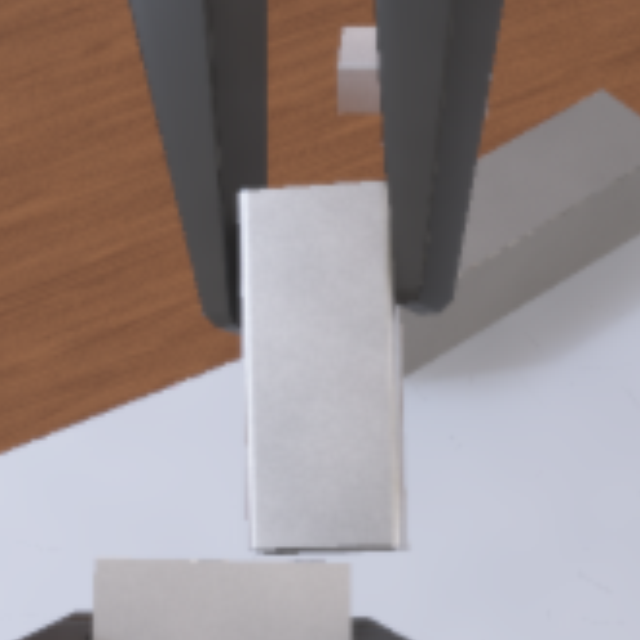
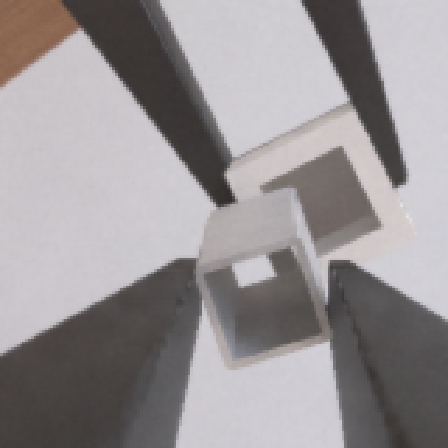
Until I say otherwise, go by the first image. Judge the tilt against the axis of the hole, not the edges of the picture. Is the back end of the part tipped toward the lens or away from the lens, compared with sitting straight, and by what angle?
Away from the lens, 2°
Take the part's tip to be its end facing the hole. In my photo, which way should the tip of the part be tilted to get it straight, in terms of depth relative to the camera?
Away from the camera
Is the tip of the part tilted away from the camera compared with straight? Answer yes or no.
no
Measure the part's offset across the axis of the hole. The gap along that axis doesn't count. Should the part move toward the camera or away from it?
toward
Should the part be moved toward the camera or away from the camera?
toward the camera
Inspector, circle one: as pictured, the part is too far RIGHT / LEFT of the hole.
Right
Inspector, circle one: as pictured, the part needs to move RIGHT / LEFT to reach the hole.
Left
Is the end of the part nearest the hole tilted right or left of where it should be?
right
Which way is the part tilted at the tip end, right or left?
Right
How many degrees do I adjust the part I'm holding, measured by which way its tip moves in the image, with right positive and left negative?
-3°
